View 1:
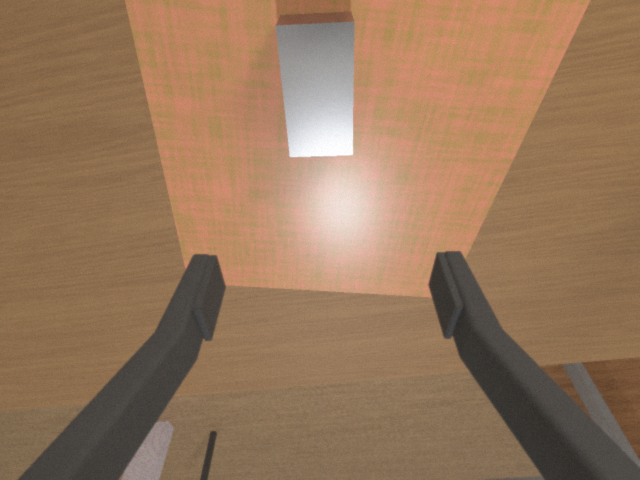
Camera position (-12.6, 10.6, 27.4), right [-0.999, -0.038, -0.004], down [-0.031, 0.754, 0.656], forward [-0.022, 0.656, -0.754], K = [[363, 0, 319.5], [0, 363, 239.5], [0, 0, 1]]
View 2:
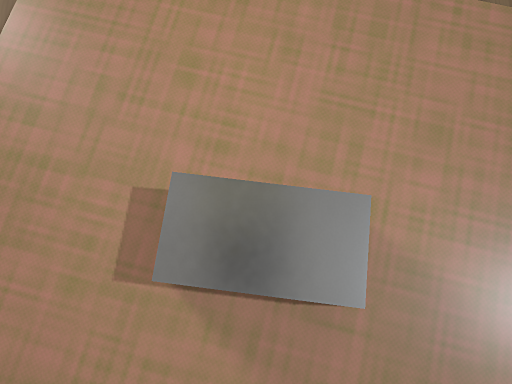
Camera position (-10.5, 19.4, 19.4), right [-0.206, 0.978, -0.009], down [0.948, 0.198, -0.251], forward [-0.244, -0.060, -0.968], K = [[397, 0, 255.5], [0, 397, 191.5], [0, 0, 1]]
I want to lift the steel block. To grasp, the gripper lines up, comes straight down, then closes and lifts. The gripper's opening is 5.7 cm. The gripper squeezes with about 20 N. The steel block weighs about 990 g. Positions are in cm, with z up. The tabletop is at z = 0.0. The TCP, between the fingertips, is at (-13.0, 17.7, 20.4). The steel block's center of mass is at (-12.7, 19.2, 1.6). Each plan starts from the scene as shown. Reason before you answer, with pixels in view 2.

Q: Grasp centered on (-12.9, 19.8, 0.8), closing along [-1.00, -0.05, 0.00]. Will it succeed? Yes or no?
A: Open fingertips: (268, 306) and (286, 185)
Their height above the table: 0.8 cm
Way in: clear.
The fingers overlap it by 2.4 cm from their tips.
Width at the pads: 4.6 cm
Once gripped, the pads press on it head-on.
Weight: about 990 g
Center of mass: (263, 242), 0.6 cm horizontally from the middle of where it's gripped
The pads can hold that.
Answer: Yes

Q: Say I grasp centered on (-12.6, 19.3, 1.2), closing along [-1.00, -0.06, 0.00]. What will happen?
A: Open fingertips: (257, 310) and (275, 186)
Their height above the table: 1.2 cm
Way in: clear.
The fingers overlap it by 2.1 cm from their tips.
Width at the pads: 4.5 cm
Once gripped, the pads press on it head-on.
Weight: about 990 g
Center of mass: (263, 242), 0.2 cm horizontally from the middle of where it's gripped
The pads can hold that.
Answer: It's held firmly, and lifts cleanly.
